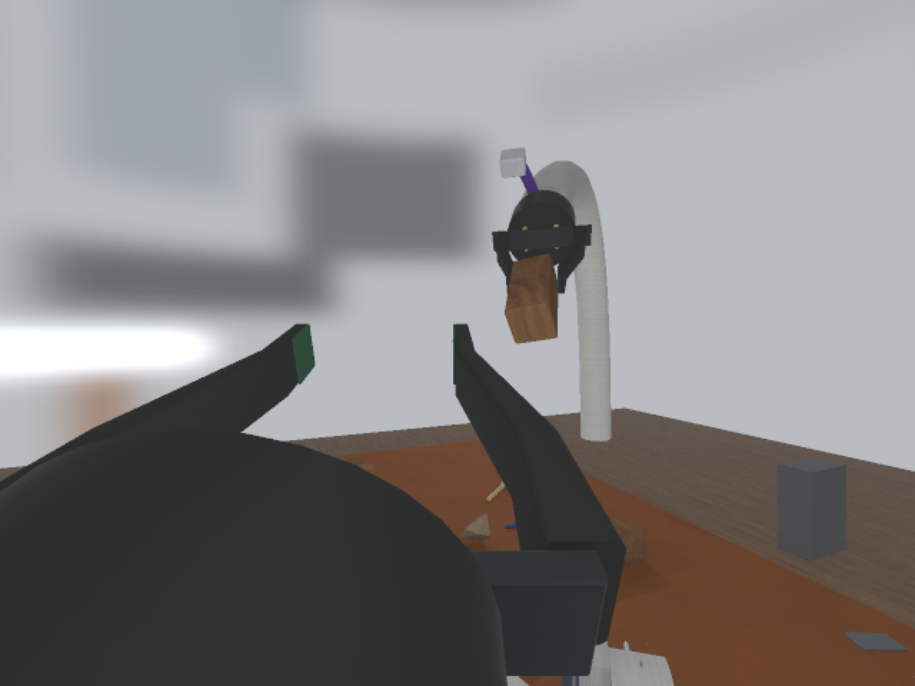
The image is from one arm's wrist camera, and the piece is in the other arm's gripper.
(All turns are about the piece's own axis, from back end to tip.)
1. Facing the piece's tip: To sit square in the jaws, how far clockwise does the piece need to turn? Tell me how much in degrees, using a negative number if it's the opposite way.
11
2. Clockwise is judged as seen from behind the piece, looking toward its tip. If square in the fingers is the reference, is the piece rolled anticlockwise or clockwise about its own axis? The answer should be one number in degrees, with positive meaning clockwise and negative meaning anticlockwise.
11
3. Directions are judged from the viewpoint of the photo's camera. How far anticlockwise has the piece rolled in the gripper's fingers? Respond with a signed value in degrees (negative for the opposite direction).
11
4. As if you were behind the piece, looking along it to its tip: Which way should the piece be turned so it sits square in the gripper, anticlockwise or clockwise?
Anticlockwise
